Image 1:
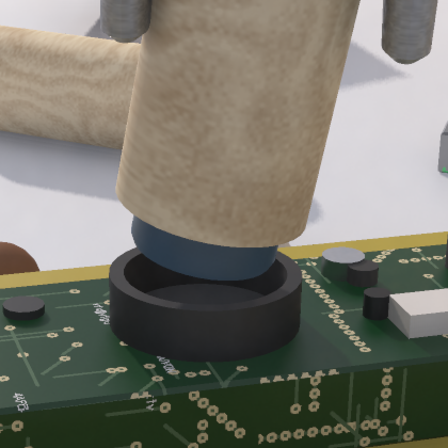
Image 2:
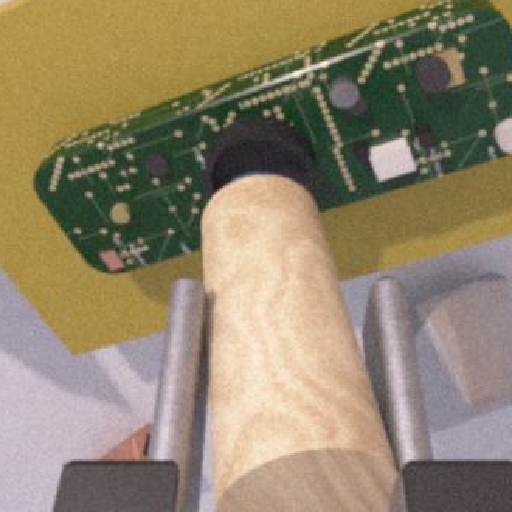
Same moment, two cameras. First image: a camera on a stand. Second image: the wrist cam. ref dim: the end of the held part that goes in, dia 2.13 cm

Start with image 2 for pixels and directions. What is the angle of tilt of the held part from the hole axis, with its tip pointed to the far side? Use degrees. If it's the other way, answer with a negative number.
-1

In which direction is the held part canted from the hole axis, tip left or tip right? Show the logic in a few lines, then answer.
Tip at (257, 205)
50 mm back along its center line: (287, 377)
If it were straight, that would be at (238, 373)
The difference has a component of 49.5 px right
At about 5.66 px/mm, that's 49.5 / 5.66 = 8.7 mm
Its back end leans asin(8.7 / 50) = 10° that way, so its tip points left
Answer: Left

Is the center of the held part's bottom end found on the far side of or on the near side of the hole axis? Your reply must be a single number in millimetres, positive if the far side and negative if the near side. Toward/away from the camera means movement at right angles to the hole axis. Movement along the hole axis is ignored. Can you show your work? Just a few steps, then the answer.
Image 2: tip at (257, 205), hole at (259, 181)
Image 1: tip at (202, 248), hole at (205, 272)
Let g be the gap along the axis, d the offset away from image 2's camera, and s the offset to the right in image 2
s ≈ 0.2 mm
In image 2 it looks 5.9 mm out along the axis: 0.56 g + 0.83 d = 5.9
In image 1 it looks 3.4 mm out along the axis: 0.93 g - 0.37 d - 0.07 s = 3.4
Solving: g = 5.1 mm, d = 3.7 mm
Answer: +3.7

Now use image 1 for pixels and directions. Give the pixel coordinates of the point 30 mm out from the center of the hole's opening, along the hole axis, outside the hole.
(209, 73)

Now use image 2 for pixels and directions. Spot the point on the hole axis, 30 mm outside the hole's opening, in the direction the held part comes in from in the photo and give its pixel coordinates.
(250, 261)

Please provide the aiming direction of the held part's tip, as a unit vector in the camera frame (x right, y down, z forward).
[-0.14, -0.52, 0.84]

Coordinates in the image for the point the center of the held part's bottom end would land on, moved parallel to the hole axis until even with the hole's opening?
(258, 193)

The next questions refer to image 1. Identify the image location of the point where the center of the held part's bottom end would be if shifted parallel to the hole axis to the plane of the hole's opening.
(201, 281)
